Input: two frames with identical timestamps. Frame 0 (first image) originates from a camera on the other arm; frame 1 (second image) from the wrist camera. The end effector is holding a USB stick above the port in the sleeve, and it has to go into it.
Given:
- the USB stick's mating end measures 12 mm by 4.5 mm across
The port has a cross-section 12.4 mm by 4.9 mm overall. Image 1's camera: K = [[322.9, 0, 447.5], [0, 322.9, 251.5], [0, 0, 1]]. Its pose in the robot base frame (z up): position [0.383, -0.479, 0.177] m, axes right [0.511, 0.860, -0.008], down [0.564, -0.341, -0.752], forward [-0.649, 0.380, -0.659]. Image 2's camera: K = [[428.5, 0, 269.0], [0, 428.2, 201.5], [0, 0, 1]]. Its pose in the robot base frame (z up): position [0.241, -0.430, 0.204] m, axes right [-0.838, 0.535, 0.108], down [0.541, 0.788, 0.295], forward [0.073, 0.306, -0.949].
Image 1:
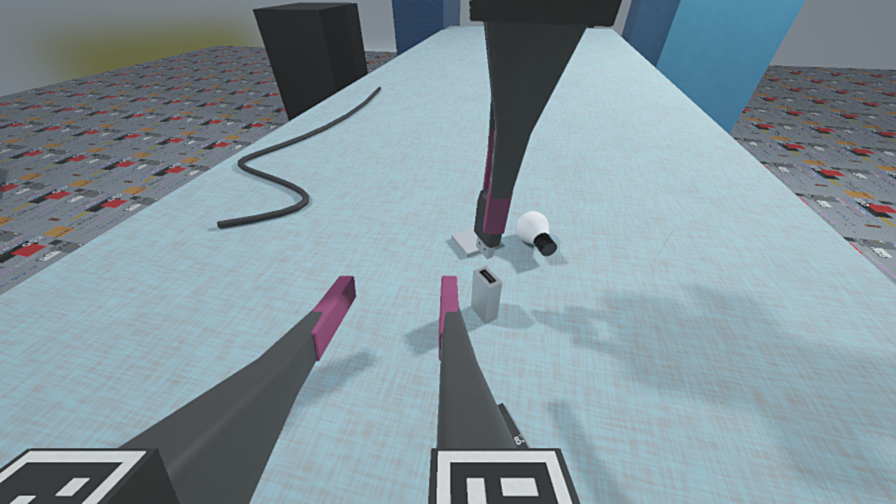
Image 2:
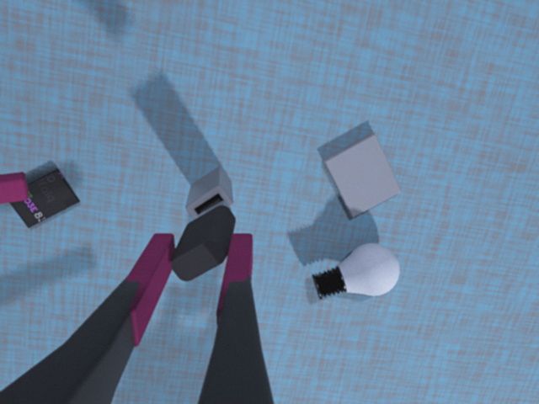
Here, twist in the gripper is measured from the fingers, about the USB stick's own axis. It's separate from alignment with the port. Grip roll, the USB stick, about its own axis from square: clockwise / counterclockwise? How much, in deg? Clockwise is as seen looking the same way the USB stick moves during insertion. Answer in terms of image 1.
Counterclockwise, 31°
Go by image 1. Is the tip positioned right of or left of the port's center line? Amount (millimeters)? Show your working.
Tip at (484, 251), port at (487, 276)
Gap along the axis ≈ 17.6 mm
Pushed straight in, it lands at (482, 273)
Its miss has a component of 5.4 px left
Scale that way ≈ 1.64 px/mm
Offset = 5.4 / 1.64 = 3.3 mm
Answer: Left, 3.3 mm
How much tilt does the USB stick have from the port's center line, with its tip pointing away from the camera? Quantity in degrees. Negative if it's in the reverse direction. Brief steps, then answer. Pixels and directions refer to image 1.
If it were straight, the USB stick would be seen about 49° from end-on
It's seen about 43° from end-on
Its tail end leans 49 - 43 = 6° closer to the camera, so its tip points farther from the camera
Answer: 6
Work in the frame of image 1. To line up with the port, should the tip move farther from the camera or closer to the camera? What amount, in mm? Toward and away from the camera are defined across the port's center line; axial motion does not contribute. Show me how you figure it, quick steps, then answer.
Image 1: tip at (484, 251), port at (487, 276)
Image 2: tip at (214, 211), port at (209, 205)
Let g be the gap along the axis, d the offset away from image 1's camera, and s the offset to the right in image 1
s ≈ -3.3 mm
In image 1 it looks 13.9 mm out along the axis: 0.71 g + 0.71 d + 0.01 s = 13.9
In image 2 it looks 2.2 mm across the axis (right is positive): 1.0 d = 2.2
Solving: g = 17.4 mm, d = 2.2 mm
Answer: Closer, 2.2 mm
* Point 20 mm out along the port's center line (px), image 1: (490, 251)
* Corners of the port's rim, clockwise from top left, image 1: (478, 271), (484, 268), (496, 281), (490, 284)
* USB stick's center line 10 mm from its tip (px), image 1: (486, 239)
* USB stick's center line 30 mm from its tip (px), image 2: (203, 247)
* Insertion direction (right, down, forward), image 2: [-0.11, -0.30, 0.95]
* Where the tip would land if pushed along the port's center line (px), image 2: (215, 198)
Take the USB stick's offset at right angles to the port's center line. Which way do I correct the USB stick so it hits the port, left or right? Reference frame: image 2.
left
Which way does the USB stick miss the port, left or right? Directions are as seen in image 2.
right
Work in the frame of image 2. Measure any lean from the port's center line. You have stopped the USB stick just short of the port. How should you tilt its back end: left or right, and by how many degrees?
Right, 6°
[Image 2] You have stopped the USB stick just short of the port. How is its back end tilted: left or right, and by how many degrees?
Left, 6°
